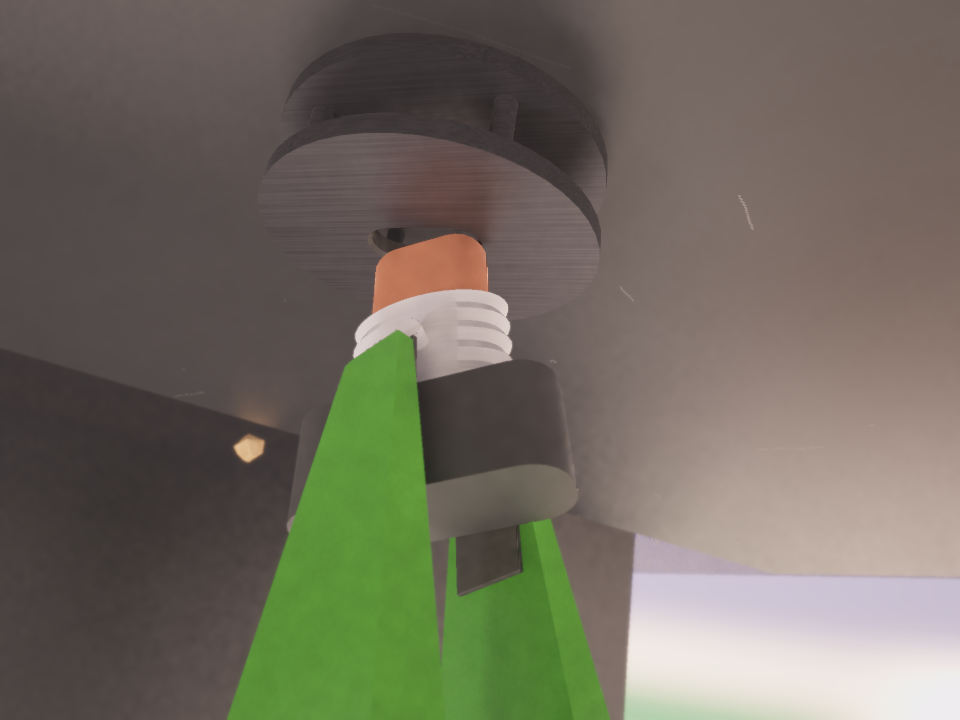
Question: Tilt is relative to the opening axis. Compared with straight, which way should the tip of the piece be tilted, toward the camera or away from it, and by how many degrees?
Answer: Toward the camera, 21°
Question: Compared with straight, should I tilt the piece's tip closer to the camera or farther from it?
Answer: Closer to the camera.
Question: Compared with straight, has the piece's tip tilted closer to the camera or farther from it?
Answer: Farther from the camera.
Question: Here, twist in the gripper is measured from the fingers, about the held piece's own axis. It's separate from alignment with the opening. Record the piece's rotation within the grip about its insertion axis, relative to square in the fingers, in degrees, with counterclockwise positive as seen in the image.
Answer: -23°
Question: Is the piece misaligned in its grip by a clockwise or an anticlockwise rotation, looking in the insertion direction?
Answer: Clockwise
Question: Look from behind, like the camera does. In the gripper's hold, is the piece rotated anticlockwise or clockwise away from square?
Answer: It's rotated clockwise by 23 degrees.
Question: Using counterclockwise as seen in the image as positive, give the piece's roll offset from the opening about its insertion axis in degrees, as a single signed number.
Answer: 5
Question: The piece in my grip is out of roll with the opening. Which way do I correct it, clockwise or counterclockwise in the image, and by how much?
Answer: Clockwise, by 5°.
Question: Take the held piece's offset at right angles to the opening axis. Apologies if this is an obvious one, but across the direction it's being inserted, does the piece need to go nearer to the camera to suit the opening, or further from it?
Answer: further
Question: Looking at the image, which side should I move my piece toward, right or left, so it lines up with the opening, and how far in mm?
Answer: Left, 2.0 mm
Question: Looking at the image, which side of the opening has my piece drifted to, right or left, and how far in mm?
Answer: Right, 2.0 mm
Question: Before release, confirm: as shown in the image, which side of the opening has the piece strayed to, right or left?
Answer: Right
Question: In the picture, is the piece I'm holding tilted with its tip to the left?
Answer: Yes
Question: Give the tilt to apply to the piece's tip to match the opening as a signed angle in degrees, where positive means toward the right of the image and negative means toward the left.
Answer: +7°
